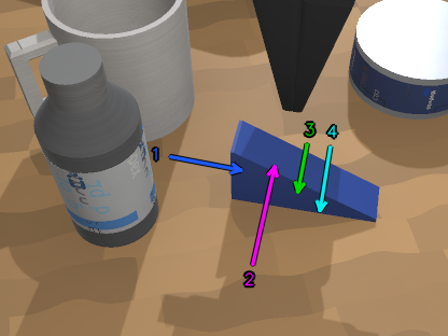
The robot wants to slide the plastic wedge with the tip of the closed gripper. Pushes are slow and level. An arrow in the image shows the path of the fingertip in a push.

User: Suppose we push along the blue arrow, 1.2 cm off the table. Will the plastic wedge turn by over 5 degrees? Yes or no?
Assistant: No
